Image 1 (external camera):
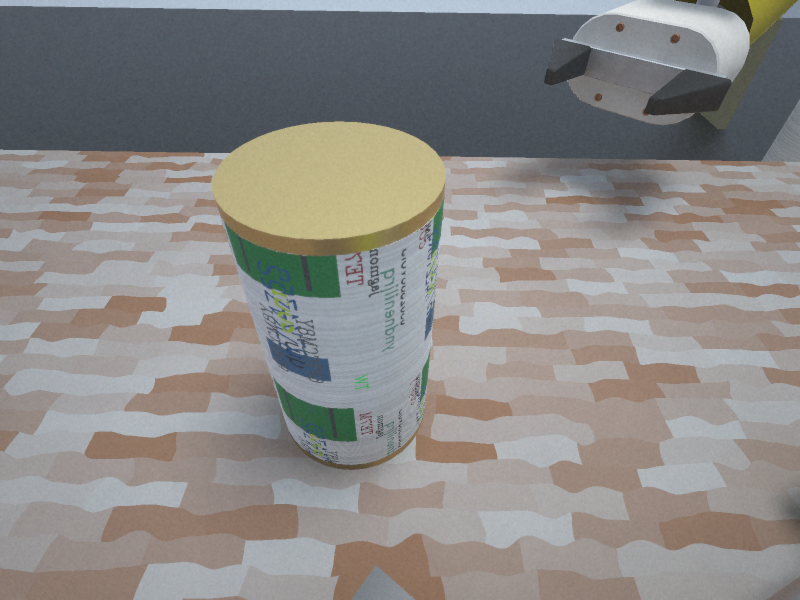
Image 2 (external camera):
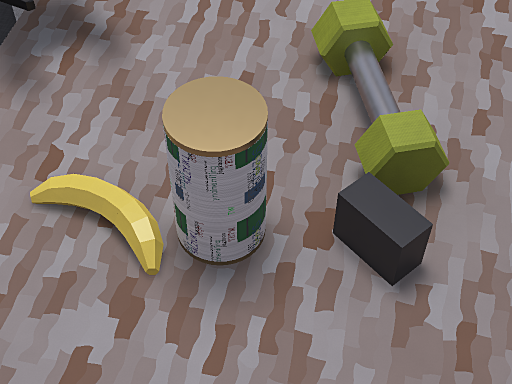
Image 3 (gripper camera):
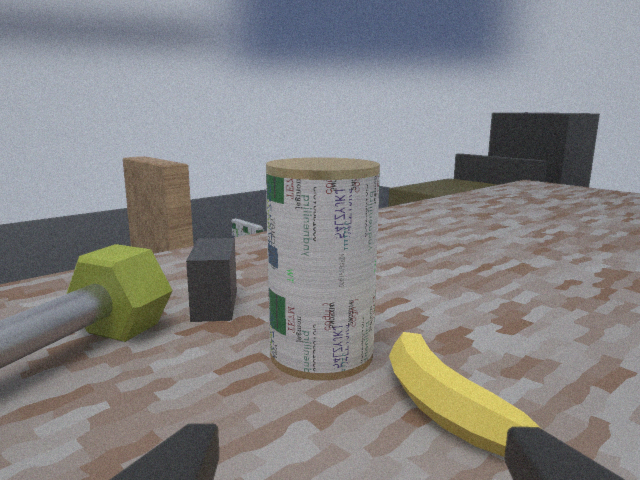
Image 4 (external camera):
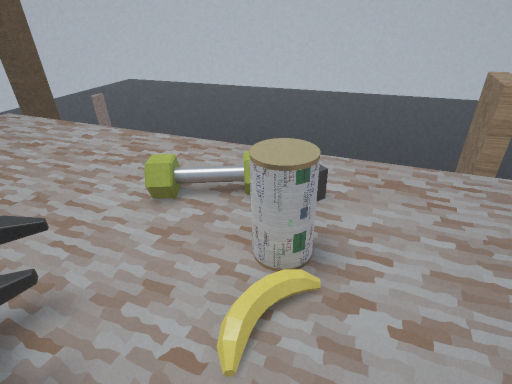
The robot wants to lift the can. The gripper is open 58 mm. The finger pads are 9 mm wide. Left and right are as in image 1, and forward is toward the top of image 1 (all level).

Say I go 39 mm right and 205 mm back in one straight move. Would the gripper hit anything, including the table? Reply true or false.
false
